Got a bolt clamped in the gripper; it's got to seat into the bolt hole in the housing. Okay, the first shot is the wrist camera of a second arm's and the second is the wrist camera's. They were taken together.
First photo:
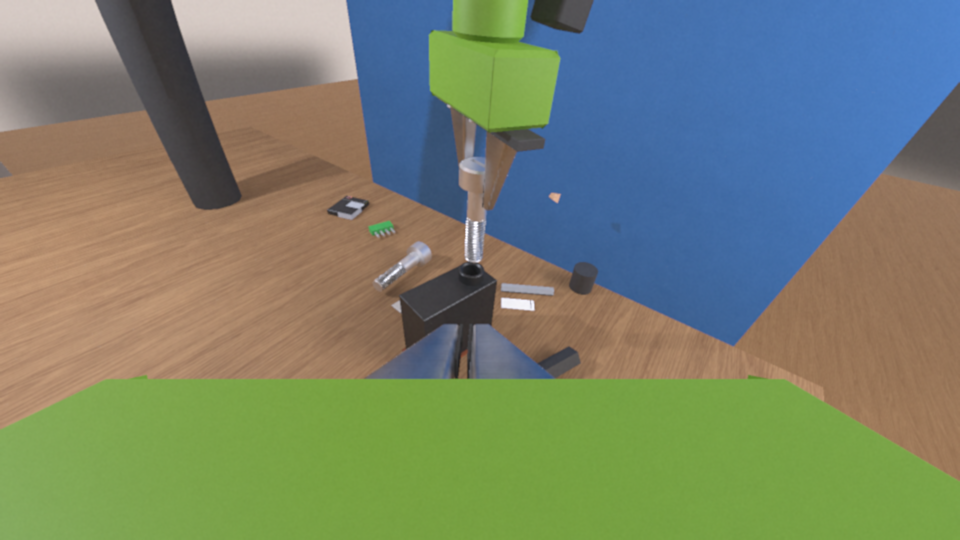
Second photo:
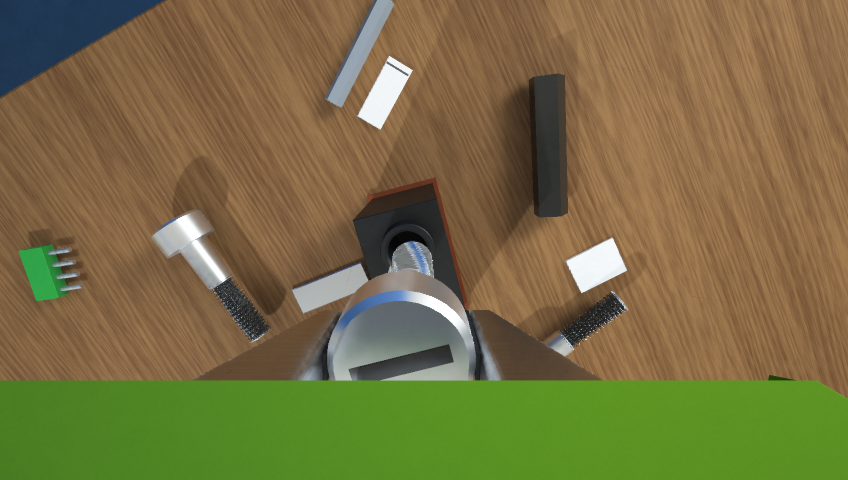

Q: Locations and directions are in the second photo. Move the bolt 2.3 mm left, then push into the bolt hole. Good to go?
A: Yes. It's already straight, so go ahead.
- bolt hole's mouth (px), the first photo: [471, 269]
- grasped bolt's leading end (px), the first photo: [473, 257]
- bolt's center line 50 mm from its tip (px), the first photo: [477, 207]
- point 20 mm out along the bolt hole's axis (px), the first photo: [472, 251]
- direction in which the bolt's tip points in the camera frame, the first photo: [-0.07, 0.78, 0.63]
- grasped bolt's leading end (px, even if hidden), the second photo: [412, 260]
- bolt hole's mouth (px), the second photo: [407, 251]
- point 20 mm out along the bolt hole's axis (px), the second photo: [405, 263]
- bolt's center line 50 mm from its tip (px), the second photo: [407, 304]
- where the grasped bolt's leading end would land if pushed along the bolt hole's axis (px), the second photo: [413, 251]
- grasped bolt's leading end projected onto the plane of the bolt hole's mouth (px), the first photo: [472, 270]

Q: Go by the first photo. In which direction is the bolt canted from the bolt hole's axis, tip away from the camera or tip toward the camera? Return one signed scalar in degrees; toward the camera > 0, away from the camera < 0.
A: 1

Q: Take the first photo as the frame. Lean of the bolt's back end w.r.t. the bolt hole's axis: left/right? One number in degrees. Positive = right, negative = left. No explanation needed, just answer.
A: 1
